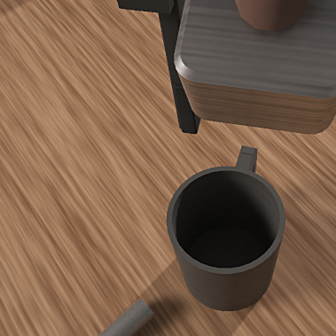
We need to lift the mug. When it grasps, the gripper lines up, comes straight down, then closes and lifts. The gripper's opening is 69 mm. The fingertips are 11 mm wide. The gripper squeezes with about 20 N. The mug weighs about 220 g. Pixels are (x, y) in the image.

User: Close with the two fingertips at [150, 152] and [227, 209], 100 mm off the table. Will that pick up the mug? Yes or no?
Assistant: No
